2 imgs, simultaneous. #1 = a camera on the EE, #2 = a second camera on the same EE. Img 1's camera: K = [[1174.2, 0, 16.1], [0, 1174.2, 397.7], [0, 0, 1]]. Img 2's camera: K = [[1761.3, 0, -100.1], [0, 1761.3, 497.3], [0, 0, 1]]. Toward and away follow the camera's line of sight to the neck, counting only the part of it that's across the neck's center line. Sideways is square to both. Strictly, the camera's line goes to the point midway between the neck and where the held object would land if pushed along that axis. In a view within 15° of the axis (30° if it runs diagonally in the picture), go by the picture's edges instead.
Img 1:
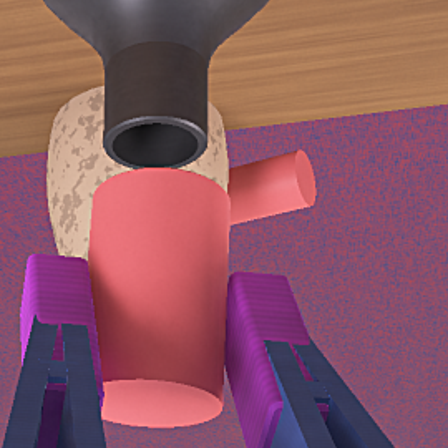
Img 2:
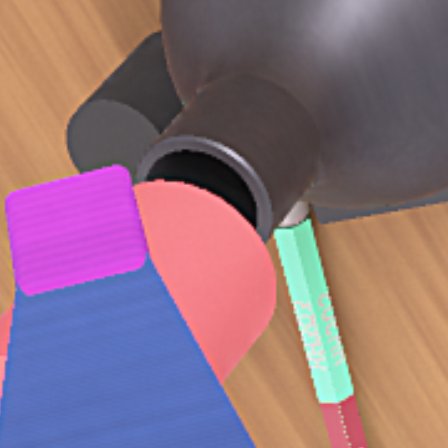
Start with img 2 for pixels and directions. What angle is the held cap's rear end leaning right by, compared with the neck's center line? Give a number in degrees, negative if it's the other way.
-2

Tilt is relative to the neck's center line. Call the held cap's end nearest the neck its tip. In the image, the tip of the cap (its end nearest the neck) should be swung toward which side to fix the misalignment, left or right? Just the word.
left
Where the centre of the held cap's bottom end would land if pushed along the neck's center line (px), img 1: (161, 133)

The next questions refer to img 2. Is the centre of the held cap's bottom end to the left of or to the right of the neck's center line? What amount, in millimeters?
2.7 mm right

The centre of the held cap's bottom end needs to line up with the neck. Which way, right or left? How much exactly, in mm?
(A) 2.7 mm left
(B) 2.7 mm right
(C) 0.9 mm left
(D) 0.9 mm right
A
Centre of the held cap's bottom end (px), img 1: (161, 201)
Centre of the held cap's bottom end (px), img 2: (184, 268)
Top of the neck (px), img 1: (155, 146)
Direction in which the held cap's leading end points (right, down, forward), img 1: [0.09, -0.94, 0.32]

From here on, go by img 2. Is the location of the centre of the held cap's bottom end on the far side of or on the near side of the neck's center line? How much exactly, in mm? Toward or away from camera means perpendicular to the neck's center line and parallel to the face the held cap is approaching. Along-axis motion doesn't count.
2.1 mm to the near side

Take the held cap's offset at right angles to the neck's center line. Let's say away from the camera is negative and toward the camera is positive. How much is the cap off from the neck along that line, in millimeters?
+2.1 mm
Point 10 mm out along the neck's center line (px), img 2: (153, 260)
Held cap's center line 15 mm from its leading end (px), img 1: (155, 302)
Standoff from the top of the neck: 10.4 mm
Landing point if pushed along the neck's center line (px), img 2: (232, 208)
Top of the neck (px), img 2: (200, 204)
